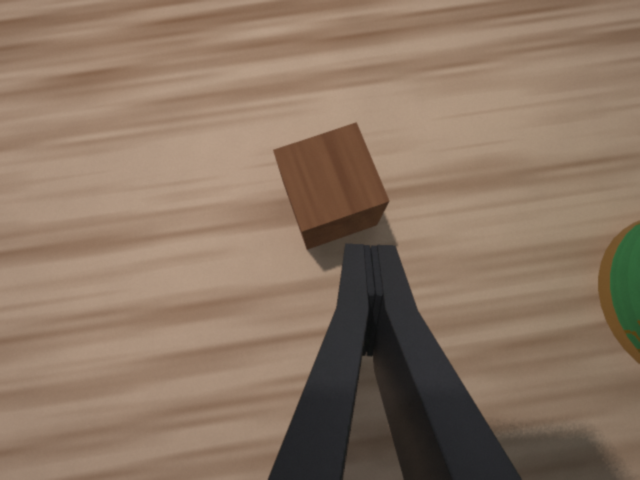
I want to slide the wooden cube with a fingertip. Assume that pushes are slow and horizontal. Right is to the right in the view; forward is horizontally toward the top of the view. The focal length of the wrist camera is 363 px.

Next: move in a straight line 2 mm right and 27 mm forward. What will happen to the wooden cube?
It slides, and turns counterclockwise by about 35° (seen from above).
